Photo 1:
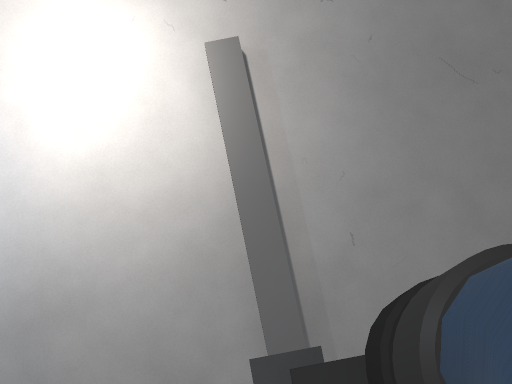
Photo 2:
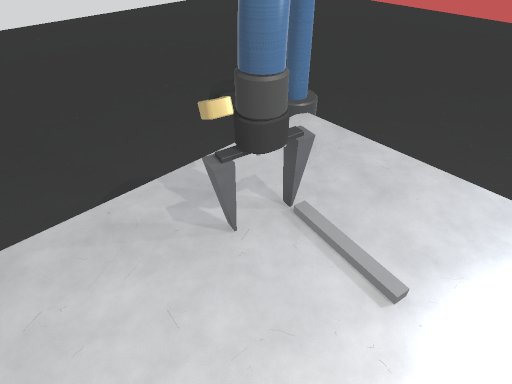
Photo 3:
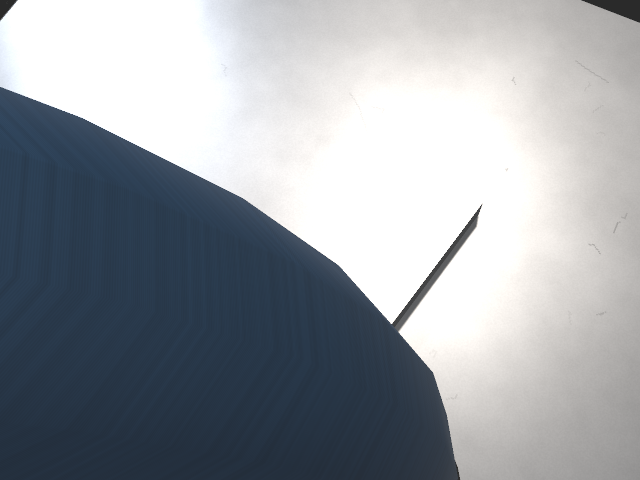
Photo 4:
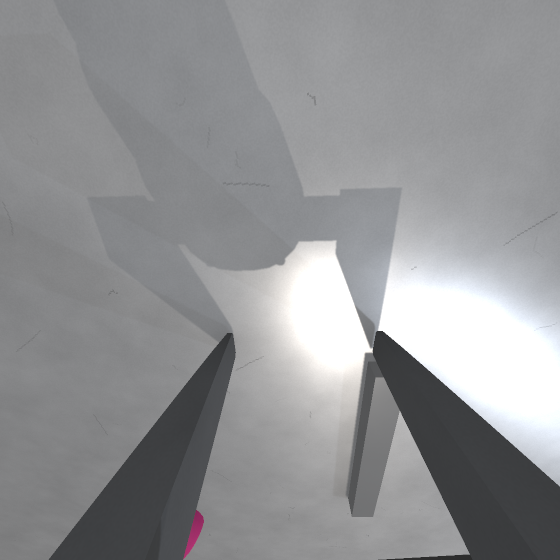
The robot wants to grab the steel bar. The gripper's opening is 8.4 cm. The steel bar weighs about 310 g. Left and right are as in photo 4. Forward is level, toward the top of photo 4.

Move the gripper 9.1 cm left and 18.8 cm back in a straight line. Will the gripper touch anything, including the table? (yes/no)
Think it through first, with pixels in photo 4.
Path of the gripper's tip: (303, 342) to (200, 499)
Height above the table: 0.2 cm to 0.2 cm
After 0.9 cm, a finger hits the steel bar at (378, 377).
Answer: yes
